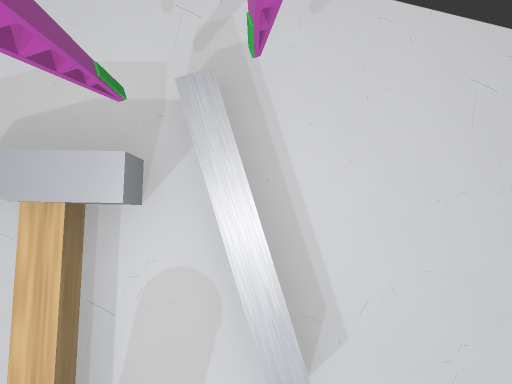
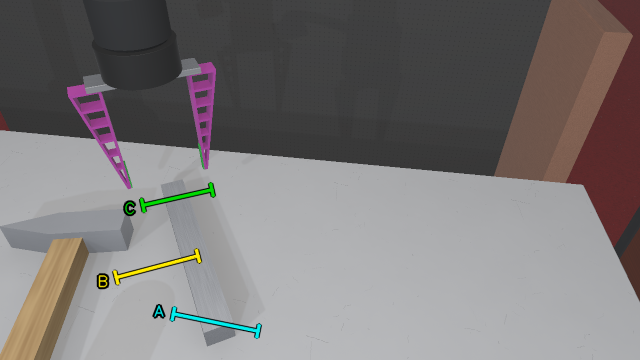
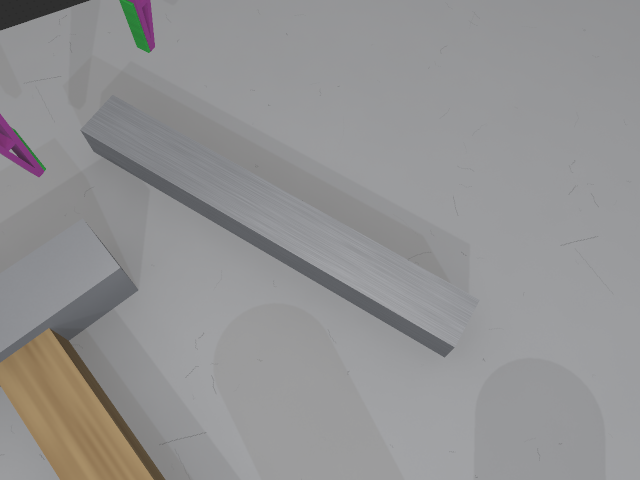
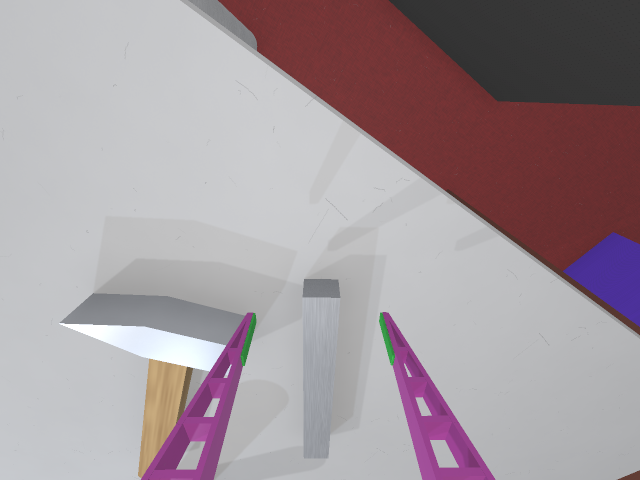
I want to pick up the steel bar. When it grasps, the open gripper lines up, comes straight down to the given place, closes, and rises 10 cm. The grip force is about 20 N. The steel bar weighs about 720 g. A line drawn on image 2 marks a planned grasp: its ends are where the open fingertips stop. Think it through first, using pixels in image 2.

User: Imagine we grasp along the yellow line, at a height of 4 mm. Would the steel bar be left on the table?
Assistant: Open fingertips: (116, 277) and (197, 255)
Way in: a finger hits the steel bar at (196, 247).
Answer: Yes.
